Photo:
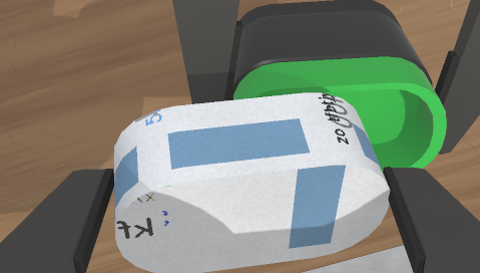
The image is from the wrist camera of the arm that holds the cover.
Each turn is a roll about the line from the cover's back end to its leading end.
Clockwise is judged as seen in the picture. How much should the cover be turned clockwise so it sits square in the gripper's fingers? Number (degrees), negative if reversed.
-1.3
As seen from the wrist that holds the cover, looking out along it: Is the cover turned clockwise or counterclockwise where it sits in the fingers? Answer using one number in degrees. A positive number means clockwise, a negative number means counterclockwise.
+1.3
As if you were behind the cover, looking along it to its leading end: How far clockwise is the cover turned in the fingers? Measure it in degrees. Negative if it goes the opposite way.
+1.3
